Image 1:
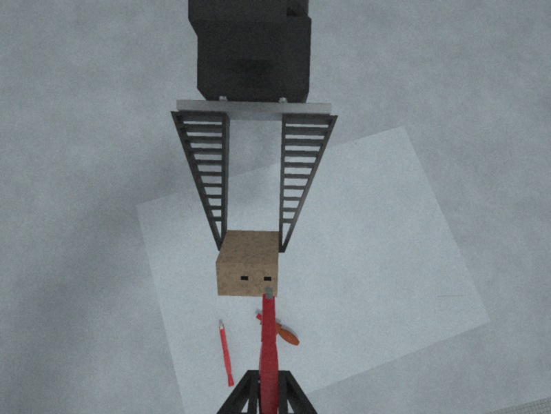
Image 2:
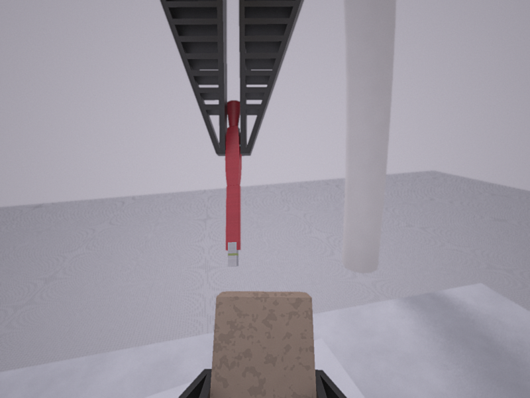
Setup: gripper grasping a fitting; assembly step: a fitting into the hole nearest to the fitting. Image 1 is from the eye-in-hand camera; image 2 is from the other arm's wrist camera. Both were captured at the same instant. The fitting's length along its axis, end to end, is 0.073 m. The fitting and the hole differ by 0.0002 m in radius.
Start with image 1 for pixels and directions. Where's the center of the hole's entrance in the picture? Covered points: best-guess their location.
[267, 278]
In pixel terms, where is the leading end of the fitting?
[268, 288]
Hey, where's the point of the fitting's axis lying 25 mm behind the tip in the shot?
[268, 326]
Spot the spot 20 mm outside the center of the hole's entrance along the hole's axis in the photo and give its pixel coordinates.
[265, 305]
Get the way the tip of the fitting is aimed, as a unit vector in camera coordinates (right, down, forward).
[-0.02, -0.36, 0.93]
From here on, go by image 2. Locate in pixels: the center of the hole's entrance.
[234, 291]
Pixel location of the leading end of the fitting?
[233, 266]
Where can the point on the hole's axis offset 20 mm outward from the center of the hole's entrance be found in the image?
[236, 239]
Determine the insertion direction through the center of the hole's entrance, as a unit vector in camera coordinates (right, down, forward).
[-0.01, 0.95, -0.32]
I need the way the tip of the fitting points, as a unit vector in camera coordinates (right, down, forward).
[0.03, 0.96, -0.28]
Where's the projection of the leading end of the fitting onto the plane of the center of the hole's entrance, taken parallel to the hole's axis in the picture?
[232, 291]
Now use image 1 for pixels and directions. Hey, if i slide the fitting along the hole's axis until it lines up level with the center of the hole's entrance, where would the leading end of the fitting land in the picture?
[269, 277]
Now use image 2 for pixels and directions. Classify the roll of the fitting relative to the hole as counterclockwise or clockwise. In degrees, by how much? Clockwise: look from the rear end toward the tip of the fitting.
Unclear from this view: probably between 45.0° clockwise and 1.0° clockwise. A closer look or another angle would help.
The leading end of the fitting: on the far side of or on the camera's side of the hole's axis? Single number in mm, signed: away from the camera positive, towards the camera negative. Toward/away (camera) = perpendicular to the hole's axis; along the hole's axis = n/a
-1.1
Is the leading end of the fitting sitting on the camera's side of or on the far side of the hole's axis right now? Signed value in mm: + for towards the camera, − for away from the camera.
1.1
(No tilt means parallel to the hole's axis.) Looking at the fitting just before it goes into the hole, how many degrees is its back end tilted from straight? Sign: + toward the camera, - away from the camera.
+2.1°
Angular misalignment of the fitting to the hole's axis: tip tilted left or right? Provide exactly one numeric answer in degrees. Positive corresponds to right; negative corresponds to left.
2.4
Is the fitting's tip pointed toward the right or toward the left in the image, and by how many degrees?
Toward the right, 2.4°
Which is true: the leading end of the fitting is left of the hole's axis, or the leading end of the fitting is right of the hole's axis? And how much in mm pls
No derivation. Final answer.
1.0 mm left
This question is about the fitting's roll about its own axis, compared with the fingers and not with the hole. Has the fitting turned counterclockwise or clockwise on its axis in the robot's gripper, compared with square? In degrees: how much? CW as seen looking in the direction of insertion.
Unclear from this view: probably between 27.0° clockwise and 16.0° counterclockwise. I'd look again from closer, or from another side.
